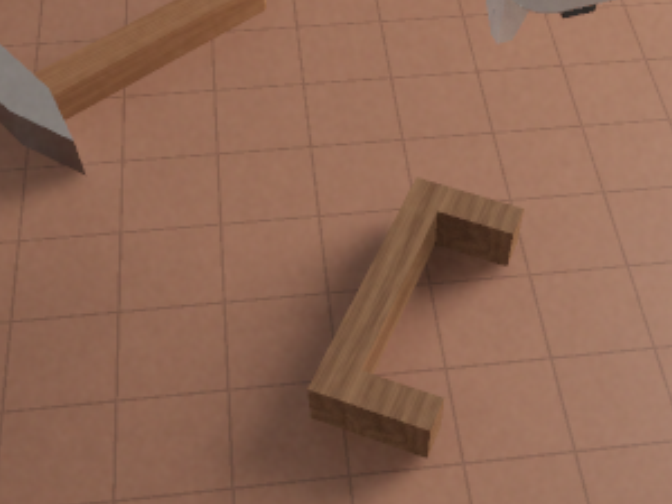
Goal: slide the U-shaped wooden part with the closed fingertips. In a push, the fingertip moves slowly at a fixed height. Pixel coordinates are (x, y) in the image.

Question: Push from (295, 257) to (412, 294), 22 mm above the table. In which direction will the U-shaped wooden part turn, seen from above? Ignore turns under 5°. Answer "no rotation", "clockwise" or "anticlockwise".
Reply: no rotation
